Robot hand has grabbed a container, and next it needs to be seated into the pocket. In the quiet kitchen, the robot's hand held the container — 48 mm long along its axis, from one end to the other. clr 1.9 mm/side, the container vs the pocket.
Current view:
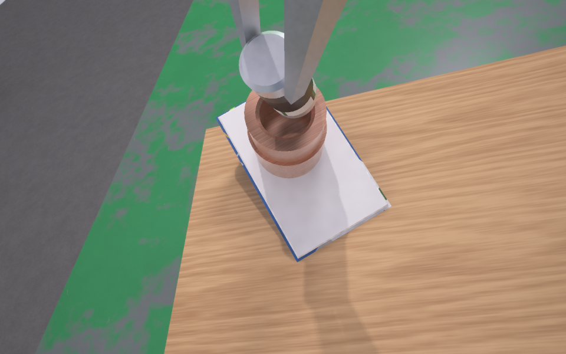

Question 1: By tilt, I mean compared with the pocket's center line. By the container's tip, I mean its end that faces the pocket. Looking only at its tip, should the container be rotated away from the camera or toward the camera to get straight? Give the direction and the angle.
Toward the camera, 8.3°

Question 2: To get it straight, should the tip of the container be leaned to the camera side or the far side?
Lean it 8.3° to the camera side.

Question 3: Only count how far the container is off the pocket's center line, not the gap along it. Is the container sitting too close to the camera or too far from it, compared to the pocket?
Too far

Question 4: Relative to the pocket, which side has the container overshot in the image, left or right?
Right

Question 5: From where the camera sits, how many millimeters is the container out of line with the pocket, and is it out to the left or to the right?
5.6 mm, to the right

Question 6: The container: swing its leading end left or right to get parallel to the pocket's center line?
Left
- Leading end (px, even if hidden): (295, 96)
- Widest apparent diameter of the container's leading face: 39 px
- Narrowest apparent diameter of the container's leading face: 36 px
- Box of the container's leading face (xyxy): [276, 77, 313, 115]
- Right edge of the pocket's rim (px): (311, 109)
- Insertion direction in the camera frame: [0.05, 0.20, 0.98]
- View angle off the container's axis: 20.1°
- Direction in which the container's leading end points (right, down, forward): [0.25, 0.04, 0.97]
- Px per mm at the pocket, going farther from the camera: 1.8
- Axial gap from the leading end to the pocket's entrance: 3.6 mm
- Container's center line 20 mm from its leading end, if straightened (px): (294, 76)
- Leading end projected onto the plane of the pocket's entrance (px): (295, 99)
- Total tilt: 14.8°
